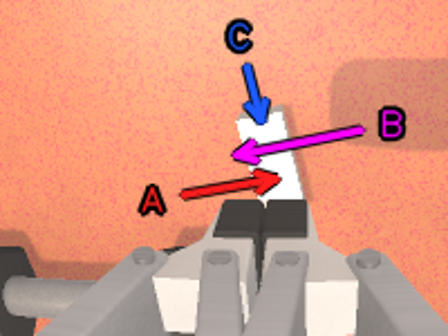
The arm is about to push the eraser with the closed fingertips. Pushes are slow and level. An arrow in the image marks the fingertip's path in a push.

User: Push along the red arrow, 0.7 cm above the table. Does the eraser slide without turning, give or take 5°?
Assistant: No
